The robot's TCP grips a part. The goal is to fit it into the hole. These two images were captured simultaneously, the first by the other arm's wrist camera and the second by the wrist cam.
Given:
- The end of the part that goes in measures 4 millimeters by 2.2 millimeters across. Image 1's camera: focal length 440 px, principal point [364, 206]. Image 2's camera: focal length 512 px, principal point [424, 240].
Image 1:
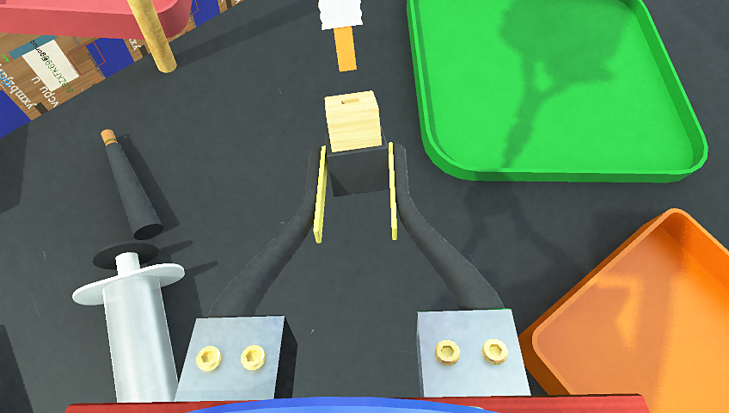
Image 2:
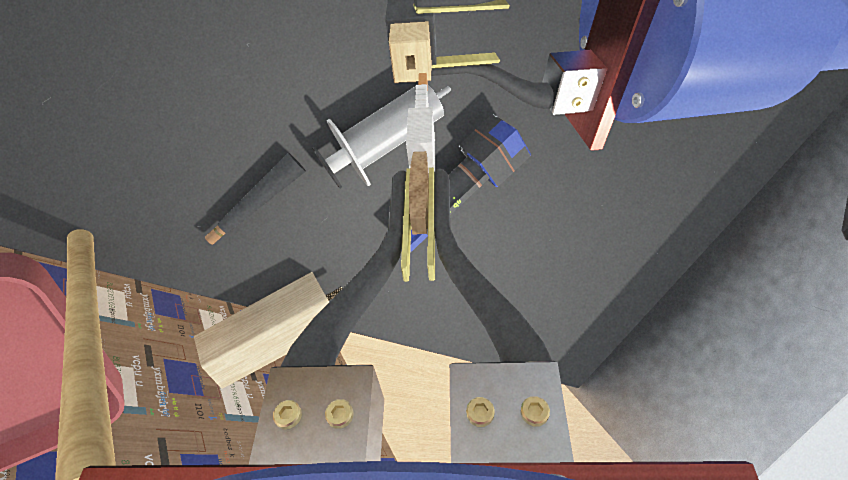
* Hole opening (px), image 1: [350, 101]
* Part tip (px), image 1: [347, 69]
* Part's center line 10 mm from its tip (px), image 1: [342, 24]
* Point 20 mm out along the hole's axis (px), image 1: [339, 18]
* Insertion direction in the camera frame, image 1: [0.10, 0.81, 0.57]
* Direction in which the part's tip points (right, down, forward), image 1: [0.10, 0.81, 0.57]
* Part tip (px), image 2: [423, 79]
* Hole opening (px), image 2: [410, 62]
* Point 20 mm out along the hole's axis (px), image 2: [408, 102]
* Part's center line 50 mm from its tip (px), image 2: [419, 208]
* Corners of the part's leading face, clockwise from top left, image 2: [418, 72], [426, 72], [427, 85], [419, 85]
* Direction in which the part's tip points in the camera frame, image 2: [0.02, -0.76, 0.64]
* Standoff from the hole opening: 9.4 mm
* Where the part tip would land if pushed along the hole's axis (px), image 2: [423, 60]
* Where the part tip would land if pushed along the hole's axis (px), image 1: [352, 106]
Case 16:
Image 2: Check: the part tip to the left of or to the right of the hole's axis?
Right
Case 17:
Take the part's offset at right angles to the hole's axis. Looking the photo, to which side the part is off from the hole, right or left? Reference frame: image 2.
Right
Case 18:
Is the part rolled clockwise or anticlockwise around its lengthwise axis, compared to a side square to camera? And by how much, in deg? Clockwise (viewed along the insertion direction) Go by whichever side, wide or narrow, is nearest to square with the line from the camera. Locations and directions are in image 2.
Anticlockwise, 6 degrees
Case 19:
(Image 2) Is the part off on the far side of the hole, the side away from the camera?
No
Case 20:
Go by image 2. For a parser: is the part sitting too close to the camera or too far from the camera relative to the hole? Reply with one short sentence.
It is too close to the camera.
